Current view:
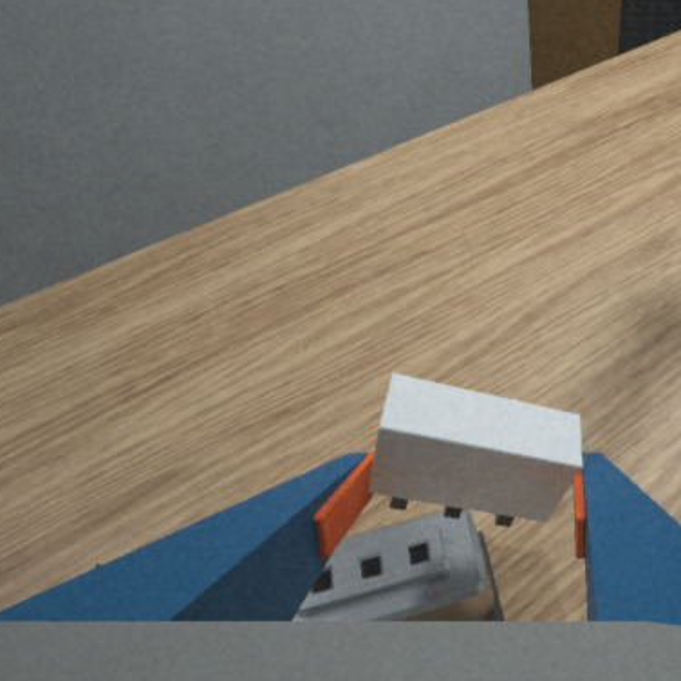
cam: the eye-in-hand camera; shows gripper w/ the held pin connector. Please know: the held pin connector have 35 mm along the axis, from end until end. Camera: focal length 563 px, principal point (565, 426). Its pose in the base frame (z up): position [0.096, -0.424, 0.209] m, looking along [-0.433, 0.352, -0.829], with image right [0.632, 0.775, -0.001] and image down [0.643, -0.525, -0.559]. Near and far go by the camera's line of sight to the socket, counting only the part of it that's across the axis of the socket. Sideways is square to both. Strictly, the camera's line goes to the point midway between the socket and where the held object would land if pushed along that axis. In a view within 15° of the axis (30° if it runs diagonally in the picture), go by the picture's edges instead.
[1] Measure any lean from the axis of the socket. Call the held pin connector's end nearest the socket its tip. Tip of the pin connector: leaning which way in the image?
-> Left

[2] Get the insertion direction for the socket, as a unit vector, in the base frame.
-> [0.00, 0.00, -1.00]

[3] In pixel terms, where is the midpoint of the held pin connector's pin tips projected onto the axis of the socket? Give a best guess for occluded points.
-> (348, 540)

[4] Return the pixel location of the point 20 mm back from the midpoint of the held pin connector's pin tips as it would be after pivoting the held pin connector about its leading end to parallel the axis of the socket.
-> (435, 468)

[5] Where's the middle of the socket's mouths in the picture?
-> (369, 566)

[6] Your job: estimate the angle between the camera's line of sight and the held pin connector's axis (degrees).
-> 30.6 degrees

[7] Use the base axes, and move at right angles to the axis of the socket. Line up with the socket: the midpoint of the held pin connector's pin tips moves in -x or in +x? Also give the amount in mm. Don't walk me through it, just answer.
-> -x, 8.6 mm

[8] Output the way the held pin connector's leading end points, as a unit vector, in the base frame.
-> [-0.15, -0.32, -0.94]

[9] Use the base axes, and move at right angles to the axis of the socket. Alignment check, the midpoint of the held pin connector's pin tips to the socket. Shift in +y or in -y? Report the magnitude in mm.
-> -y, 21.8 mm

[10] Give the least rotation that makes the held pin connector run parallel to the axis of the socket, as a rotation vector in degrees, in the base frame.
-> [19, -9, 0]

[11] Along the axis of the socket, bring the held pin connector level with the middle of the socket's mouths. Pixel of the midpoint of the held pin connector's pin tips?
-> (462, 539)

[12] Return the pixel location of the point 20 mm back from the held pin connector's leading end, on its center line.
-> (471, 464)

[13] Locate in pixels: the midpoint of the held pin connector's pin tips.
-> (451, 511)

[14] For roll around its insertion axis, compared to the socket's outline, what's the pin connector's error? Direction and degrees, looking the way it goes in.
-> Clockwise 17.4°

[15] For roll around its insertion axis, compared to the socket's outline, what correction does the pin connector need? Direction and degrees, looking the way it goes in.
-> Counterclockwise 17.4°

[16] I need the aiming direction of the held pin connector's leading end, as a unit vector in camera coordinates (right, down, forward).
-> [-0.34, 0.59, 0.73]

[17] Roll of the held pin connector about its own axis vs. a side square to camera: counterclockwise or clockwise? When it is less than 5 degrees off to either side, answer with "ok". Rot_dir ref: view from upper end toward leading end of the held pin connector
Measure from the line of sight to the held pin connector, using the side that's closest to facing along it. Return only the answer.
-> Counterclockwise

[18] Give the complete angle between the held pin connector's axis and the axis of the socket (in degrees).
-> 20.7 degrees
